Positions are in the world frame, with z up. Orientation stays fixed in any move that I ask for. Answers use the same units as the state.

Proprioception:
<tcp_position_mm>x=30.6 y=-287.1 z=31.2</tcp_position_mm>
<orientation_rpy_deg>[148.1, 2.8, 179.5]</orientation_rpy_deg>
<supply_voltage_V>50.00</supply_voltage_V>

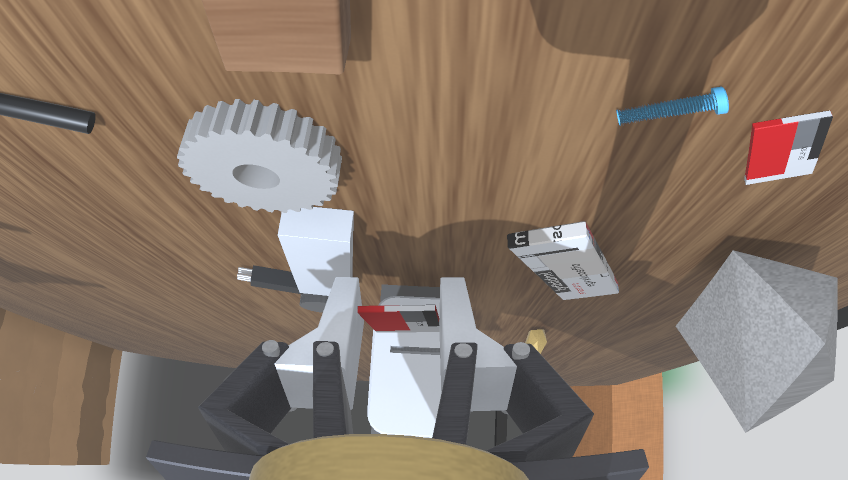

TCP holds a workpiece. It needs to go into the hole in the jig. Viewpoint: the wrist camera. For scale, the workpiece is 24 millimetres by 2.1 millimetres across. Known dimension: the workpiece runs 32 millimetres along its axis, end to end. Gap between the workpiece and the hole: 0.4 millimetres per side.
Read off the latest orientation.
[148.1, 2.8, 179.5]
